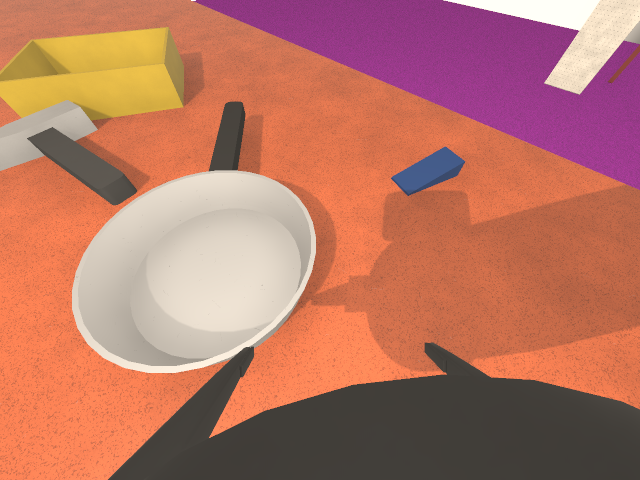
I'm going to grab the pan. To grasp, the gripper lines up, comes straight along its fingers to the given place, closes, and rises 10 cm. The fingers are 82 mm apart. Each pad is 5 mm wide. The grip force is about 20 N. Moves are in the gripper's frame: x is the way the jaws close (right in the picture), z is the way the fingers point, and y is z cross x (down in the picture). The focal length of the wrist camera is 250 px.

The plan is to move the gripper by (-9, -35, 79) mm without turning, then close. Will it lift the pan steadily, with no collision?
No

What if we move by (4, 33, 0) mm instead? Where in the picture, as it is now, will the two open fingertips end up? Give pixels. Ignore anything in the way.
(263, 419) and (433, 414)

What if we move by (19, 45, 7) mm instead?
(296, 432) and (456, 428)
